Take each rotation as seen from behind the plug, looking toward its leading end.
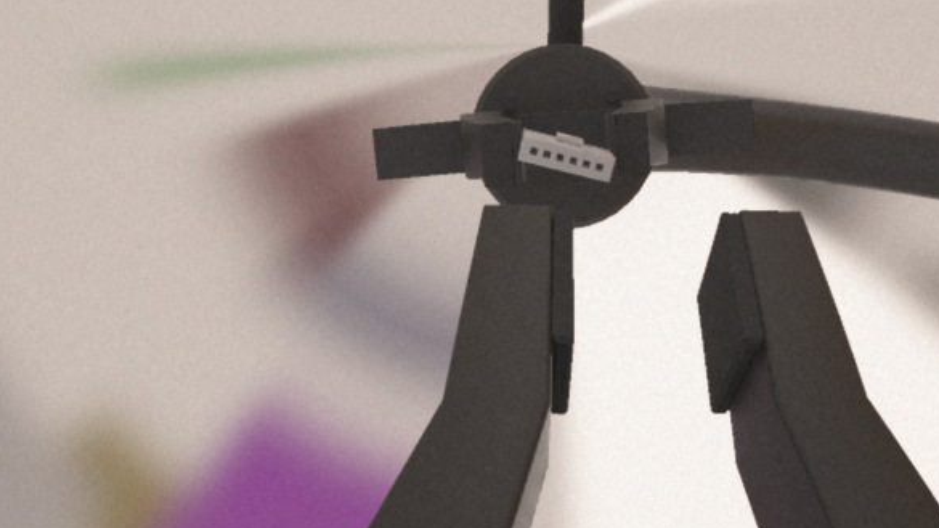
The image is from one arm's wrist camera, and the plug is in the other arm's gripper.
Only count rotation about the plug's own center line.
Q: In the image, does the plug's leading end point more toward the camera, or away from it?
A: Toward
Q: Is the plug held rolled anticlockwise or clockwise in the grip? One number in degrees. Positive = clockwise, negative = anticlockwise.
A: -18.6
